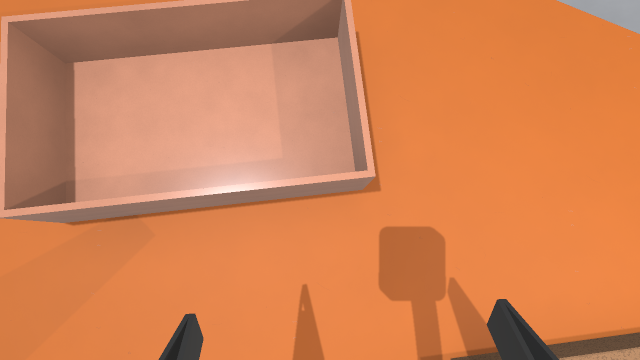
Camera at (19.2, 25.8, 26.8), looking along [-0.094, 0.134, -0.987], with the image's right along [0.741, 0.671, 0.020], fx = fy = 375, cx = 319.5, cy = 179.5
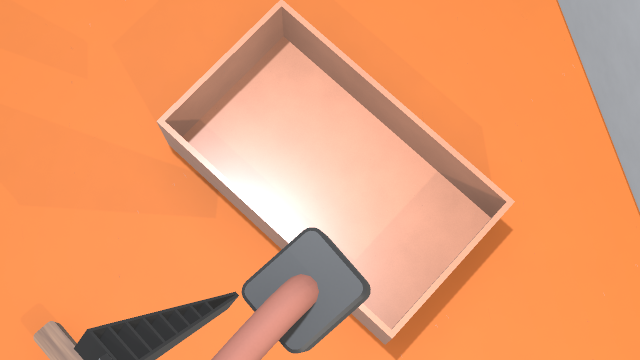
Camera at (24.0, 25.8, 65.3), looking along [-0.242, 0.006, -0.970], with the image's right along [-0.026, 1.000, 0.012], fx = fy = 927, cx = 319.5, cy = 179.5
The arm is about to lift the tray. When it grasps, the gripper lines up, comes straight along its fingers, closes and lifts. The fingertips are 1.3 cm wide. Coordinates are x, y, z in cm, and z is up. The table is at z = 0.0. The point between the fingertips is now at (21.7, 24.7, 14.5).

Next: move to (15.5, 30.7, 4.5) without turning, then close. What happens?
It's held firmly, and lifts cleanly.
